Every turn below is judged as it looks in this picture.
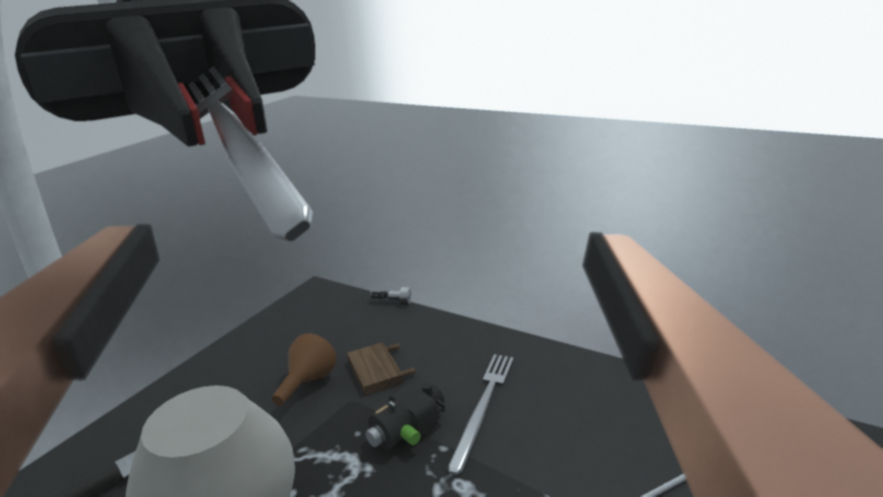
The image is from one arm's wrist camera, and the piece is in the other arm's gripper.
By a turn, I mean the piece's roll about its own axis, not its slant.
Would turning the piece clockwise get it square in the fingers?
Yes
